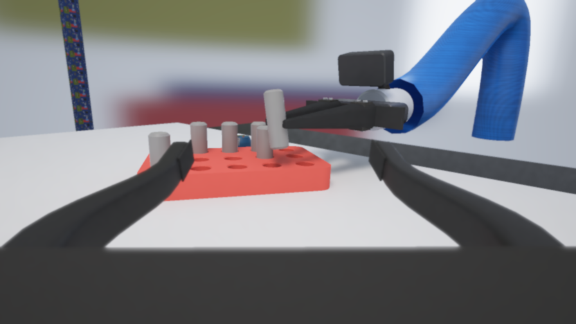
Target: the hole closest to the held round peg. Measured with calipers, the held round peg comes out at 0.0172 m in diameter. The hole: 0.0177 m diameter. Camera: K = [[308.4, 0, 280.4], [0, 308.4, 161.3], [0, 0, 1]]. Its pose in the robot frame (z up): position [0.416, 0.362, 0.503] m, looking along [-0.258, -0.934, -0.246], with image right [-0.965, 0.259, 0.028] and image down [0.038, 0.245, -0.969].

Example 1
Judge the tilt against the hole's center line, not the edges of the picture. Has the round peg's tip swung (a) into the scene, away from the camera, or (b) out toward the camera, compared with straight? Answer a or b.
b
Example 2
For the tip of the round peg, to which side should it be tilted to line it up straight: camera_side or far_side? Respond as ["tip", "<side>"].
["tip", "far_side"]
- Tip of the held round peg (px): (279, 148)
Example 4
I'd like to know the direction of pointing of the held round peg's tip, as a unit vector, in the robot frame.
[-0.11, 0.16, -0.98]
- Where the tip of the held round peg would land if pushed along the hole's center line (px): (279, 166)
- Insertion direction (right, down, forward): [-0.03, 0.97, 0.25]
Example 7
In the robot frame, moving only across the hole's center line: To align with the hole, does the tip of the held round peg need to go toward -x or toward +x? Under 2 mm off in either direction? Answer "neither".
+x
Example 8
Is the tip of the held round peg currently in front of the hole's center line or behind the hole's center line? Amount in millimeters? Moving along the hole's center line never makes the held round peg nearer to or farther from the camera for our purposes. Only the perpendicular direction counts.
Hard to tell from this view: somewhere between 18 mm in front and 3 mm in front. I'd look again from closer, or from another side.
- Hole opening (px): (272, 164)
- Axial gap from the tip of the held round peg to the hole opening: 17 mm
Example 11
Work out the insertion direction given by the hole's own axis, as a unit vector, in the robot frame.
[0.00, 0.00, -1.00]
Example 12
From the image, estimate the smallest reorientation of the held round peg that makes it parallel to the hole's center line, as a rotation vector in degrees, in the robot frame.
[-9, -6, 0]
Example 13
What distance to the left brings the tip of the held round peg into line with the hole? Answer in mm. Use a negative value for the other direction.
7
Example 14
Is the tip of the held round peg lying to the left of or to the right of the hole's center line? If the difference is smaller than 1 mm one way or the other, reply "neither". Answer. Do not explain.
Right
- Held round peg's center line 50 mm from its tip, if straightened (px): (281, 91)
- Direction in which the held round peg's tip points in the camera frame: [0.12, 0.99, 0.12]
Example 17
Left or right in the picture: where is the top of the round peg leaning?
Left
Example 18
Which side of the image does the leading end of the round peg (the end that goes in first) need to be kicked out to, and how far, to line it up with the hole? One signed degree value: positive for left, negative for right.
8°
